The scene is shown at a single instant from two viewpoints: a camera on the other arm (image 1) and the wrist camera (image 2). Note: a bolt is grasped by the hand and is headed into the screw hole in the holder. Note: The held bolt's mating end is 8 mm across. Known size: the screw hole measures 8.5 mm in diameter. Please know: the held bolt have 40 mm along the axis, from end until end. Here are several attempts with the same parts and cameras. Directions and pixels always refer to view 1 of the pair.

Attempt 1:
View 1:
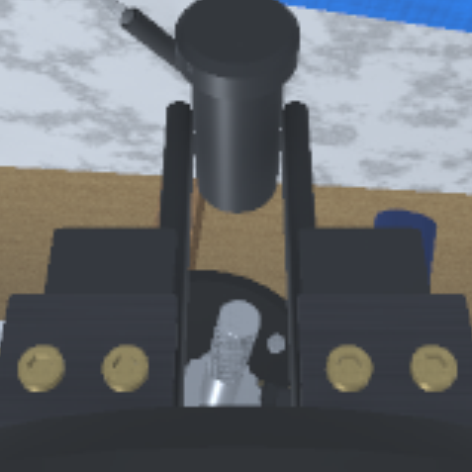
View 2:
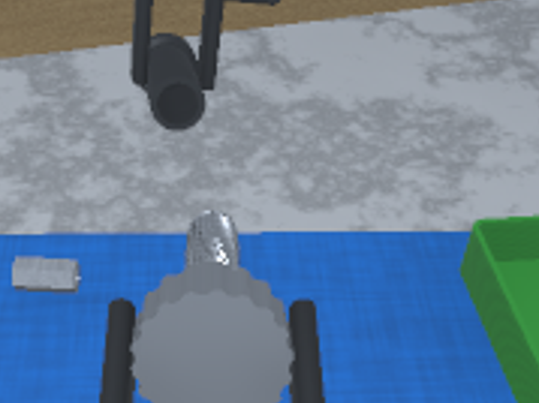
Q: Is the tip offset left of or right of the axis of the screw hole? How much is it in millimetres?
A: 0 mm
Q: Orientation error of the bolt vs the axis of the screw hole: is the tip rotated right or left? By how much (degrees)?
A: Right, 8.4°
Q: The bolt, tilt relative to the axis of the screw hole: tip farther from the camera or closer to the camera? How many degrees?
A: Farther, 3.2°
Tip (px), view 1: [240, 317]
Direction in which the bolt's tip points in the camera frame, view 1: [0.15, -0.66, -0.73]

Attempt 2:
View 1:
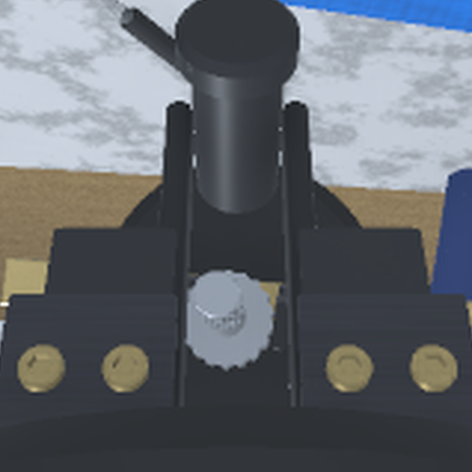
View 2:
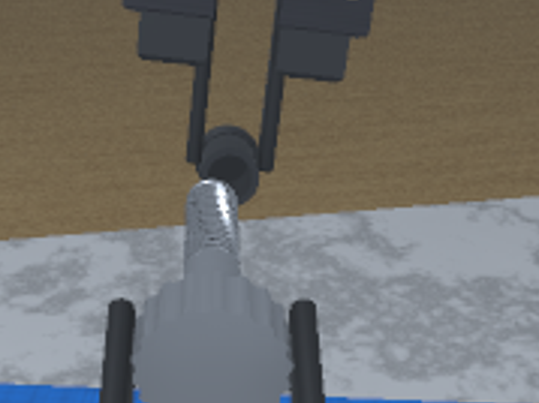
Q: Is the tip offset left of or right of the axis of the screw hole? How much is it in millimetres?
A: Left, 3 mm
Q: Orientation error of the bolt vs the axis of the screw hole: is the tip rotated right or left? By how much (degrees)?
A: Left, 2.8°
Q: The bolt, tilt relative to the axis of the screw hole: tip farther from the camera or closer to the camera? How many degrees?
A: Closer, 20.0°
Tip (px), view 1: [216, 293]
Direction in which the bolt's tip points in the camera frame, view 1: [-0.04, -0.32, -0.95]
